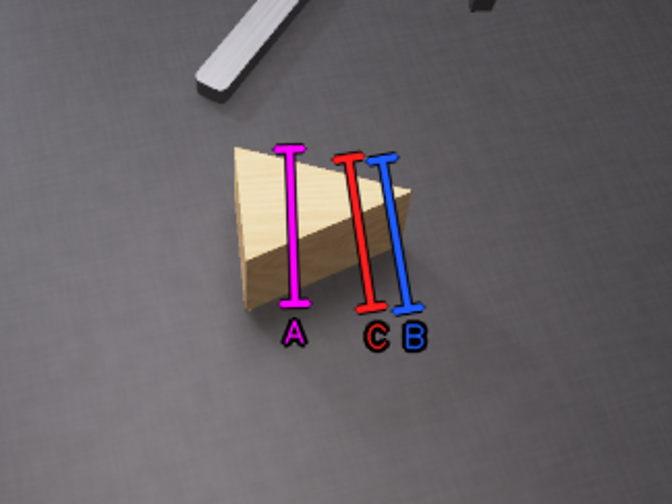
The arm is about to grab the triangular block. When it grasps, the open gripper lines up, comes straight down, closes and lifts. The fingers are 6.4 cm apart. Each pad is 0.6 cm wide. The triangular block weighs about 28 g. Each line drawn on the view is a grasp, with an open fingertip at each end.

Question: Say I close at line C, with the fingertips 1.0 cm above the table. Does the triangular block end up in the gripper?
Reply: Yes
